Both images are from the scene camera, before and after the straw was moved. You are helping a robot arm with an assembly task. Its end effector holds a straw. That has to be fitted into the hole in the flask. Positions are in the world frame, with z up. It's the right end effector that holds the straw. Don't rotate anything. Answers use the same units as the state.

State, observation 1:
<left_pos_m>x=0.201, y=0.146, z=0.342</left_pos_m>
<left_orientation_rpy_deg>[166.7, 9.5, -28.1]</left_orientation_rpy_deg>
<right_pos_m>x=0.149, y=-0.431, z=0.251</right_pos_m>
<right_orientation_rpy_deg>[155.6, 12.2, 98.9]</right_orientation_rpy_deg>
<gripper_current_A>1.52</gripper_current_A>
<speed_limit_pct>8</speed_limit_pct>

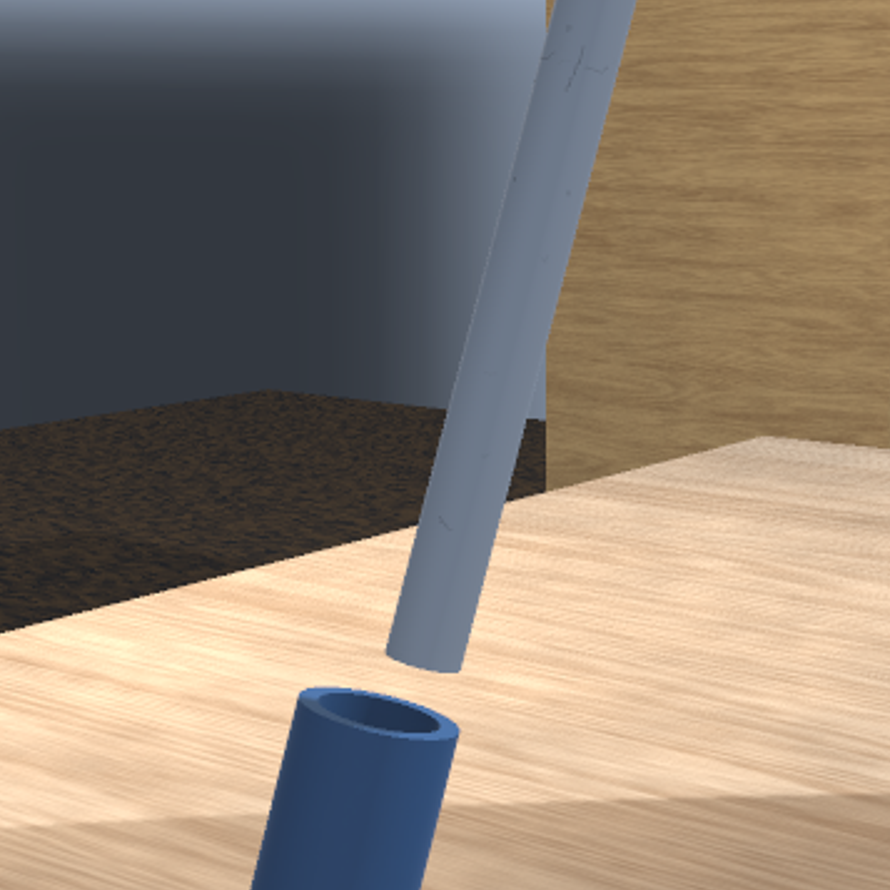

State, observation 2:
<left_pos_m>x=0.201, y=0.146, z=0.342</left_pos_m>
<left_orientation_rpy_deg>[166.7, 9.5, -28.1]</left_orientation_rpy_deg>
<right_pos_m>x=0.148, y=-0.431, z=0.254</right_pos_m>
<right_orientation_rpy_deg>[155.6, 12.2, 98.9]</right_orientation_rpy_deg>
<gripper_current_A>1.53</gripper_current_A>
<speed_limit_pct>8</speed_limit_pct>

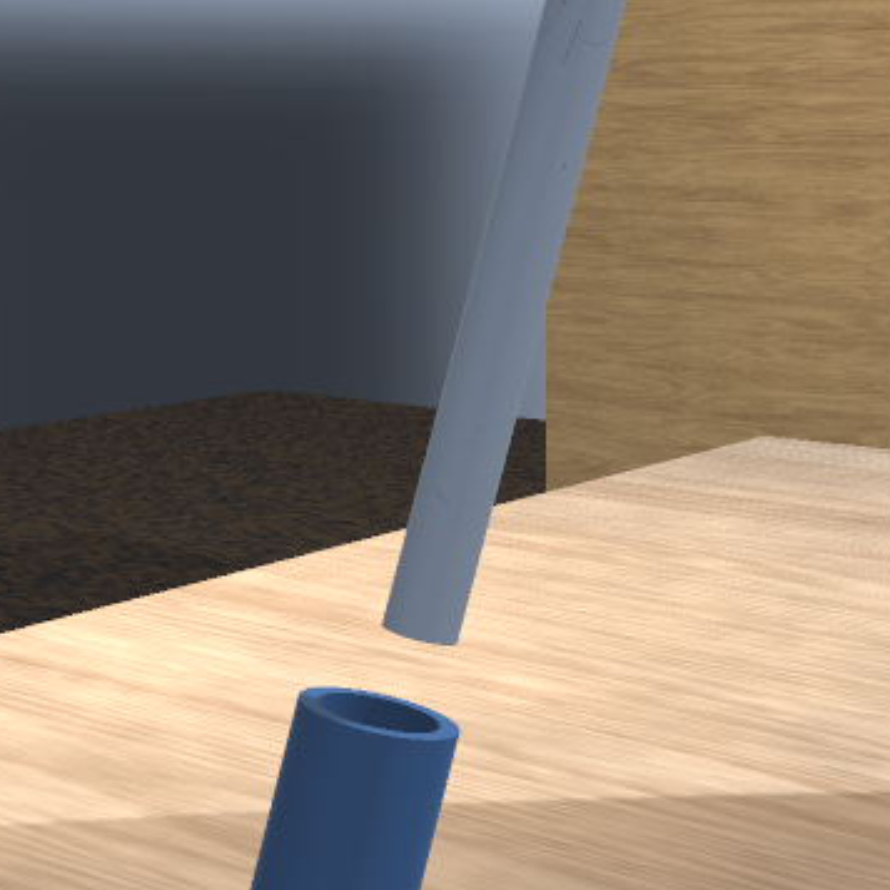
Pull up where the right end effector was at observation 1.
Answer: x=0.149, y=-0.431, z=0.251
